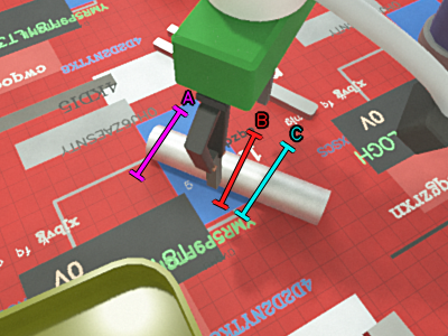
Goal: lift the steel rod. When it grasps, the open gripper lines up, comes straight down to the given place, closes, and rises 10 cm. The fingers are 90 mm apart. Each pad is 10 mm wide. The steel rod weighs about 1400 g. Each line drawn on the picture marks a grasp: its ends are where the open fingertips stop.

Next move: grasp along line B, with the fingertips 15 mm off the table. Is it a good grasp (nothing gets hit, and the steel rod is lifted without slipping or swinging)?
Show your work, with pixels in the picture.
Open fingertips: [220, 204] and [254, 134]
Way in: clear.
The fingers overlap it by 21 mm from their tips.
Width at the pads: 34 mm
Once gripped, the pads press on it head-on.
Weight: about 1400 g
Center of mass: [235, 173], 0 mm horizontally from the middle of where it's gripped
The pads can hold that.
Answer: Yes.
